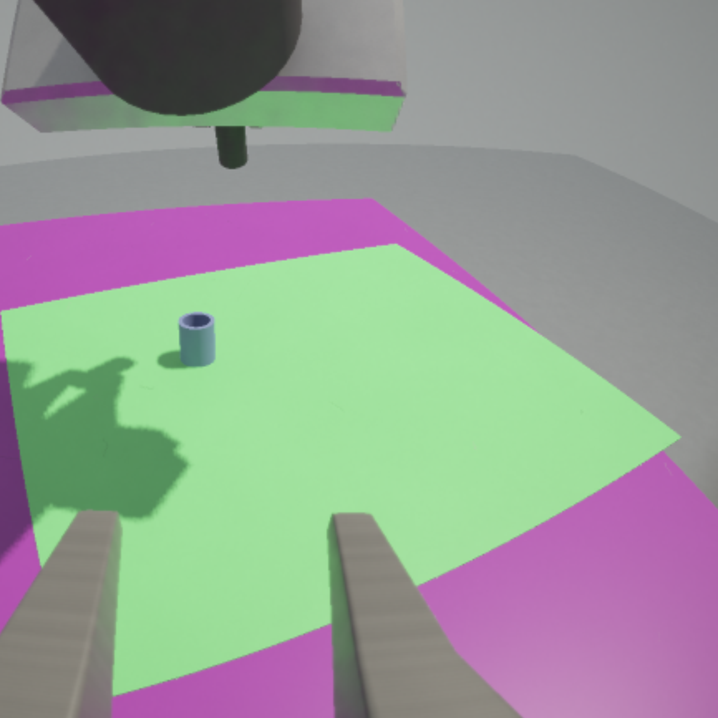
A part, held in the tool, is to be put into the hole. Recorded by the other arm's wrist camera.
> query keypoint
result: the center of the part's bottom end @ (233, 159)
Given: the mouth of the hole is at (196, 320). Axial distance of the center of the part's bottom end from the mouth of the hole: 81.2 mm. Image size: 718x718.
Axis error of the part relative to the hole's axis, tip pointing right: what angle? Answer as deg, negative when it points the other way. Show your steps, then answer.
Tip at (233, 159)
10 mm back along its center line: (231, 143)
If it were straight, that would be at (233, 138)
The difference has a component of 2.1 px left
At about 2.26 px/mm, that's 2.1 / 2.26 = 0.9 mm
Its rear end leans asin(0.9 / 10) = 5° that way, so its tip points right
So: 5

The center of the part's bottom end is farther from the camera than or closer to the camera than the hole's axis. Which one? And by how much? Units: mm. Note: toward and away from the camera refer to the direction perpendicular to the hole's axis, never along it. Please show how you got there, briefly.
Tip at (233, 159), hole at (196, 320)
Gap along the axis ≈ 81.2 mm
Pushed straight in, it lands at (234, 316)
Its miss has a component of 2.7 px farther from the camera
Scale that way ≈ 0.93 px/mm
Offset = 2.7 / 0.93 = 2.9 mm
So: 2.9 mm farther

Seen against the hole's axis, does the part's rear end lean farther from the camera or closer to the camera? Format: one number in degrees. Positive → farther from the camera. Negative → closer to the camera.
-29

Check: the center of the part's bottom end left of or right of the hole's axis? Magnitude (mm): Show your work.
Tip at (233, 159), hole at (196, 320)
Gap along the axis ≈ 81.2 mm
Pushed straight in, it lands at (234, 316)
Its miss has a component of 37.6 px right
Scale that way ≈ 1.98 px/mm
Offset = 37.6 / 1.98 = 19.0 mm
So: 19.0 mm right
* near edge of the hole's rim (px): (196, 327)
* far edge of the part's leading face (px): (232, 150)
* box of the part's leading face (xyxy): [219, 150, 247, 169]
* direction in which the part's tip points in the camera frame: [0.10, 0.48, 0.87]
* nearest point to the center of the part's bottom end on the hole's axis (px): (191, 161)
